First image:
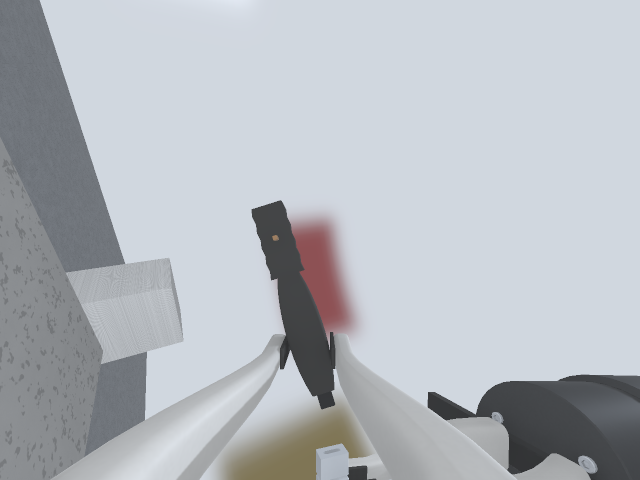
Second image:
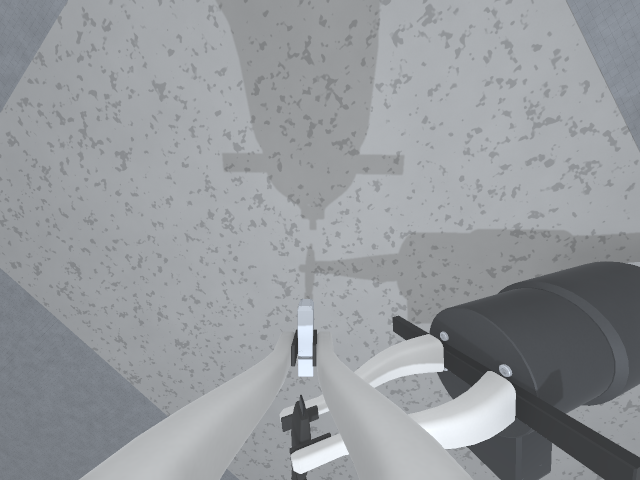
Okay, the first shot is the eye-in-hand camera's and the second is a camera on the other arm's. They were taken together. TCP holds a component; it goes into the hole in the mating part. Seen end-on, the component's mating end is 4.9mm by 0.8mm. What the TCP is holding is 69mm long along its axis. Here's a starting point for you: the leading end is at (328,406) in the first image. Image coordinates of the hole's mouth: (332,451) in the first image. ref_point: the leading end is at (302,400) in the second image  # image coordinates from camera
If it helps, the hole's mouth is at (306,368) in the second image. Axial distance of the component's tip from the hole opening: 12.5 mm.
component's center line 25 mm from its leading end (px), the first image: (305,331)
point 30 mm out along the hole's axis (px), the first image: (330,351)
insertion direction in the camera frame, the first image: [0.01, 0.99, -0.11]
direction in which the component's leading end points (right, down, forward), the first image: [0.30, 0.95, -0.07]
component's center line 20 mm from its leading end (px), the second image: (301,434)
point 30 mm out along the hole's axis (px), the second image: (306,445)
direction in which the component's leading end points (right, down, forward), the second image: [0.06, -0.91, -0.41]
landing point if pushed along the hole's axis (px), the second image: (302,367)
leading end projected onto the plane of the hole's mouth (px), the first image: (328,448)
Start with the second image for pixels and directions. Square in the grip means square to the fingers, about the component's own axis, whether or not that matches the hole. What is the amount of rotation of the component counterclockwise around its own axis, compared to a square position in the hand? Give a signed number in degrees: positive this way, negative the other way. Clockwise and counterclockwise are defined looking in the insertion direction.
-1
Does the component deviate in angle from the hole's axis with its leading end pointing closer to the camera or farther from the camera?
closer
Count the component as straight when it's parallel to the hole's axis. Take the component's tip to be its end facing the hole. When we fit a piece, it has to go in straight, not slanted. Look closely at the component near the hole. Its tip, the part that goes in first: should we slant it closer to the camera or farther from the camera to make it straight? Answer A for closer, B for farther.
B
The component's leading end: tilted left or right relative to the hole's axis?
right
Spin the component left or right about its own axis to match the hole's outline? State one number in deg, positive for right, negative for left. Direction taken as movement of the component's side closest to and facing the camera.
-21
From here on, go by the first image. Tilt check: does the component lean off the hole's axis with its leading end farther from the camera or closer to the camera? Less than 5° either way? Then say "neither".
neither
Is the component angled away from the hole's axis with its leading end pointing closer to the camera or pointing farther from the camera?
farther
